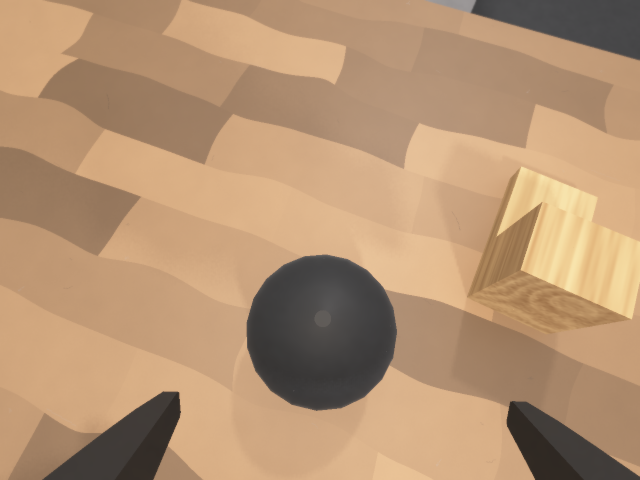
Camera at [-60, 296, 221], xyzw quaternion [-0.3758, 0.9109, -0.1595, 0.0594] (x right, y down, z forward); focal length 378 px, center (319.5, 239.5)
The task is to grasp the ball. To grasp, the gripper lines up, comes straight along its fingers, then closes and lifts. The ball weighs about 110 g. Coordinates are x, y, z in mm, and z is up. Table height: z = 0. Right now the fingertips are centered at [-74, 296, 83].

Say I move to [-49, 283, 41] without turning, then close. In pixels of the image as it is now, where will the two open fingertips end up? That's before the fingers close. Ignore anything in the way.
[199, 333] and [436, 340]

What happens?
It's held firmly, and lifts cleanly.

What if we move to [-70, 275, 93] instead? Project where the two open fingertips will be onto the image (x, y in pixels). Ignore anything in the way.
[213, 345] and [549, 354]
